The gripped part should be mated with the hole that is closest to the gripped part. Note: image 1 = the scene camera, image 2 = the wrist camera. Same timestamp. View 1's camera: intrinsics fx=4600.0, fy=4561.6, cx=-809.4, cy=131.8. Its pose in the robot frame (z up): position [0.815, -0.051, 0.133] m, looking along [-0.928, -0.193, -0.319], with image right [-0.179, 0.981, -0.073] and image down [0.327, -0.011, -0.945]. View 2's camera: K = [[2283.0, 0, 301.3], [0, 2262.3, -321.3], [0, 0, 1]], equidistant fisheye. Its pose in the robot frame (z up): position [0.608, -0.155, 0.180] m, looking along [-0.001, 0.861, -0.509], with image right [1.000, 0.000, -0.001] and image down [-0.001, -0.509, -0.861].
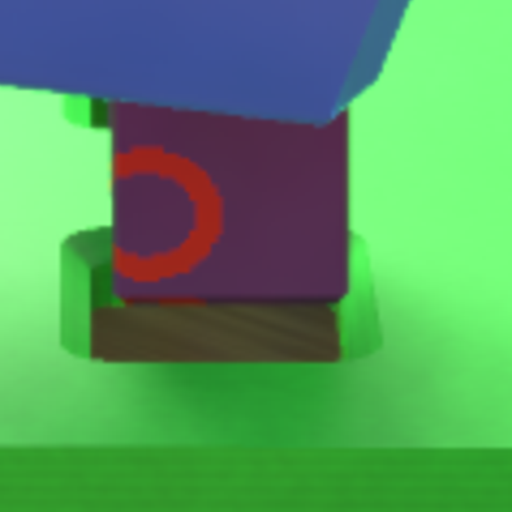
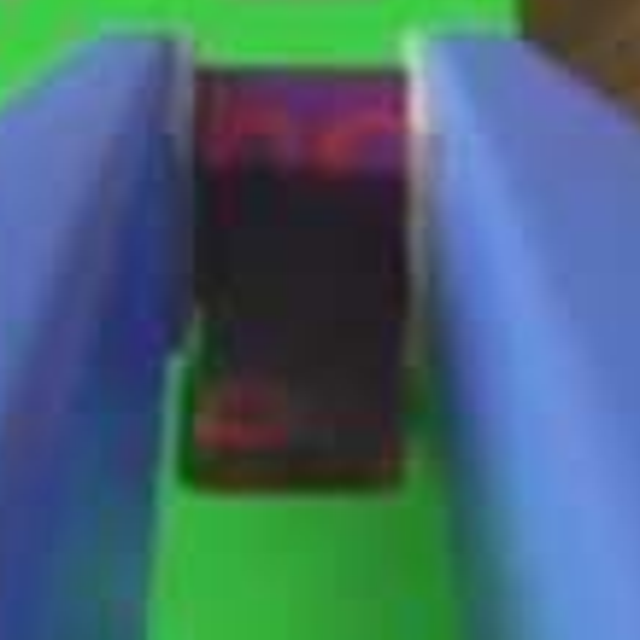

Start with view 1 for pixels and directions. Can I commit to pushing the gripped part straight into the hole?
Yes. It's lined up and straight, so push it straight in.
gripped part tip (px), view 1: (226, 255)
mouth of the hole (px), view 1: (216, 291)
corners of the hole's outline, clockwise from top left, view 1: (90, 236), (335, 234), (352, 350), (90, 350)
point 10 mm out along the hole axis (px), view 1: (215, 91)
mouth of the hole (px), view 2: (300, 420)
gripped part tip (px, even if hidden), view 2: (301, 399)
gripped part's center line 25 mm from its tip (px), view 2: (301, 147)
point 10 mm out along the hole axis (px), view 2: (299, 328)
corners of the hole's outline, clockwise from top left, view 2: (197, 361), (402, 361), (407, 480), (192, 480)
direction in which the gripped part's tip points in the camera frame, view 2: [0.00, 0.86, 0.51]
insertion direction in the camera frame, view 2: [0.00, 0.86, 0.51]
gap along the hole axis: 2 mm
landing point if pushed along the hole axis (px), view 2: (301, 415)
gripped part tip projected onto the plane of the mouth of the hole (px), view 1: (226, 292)
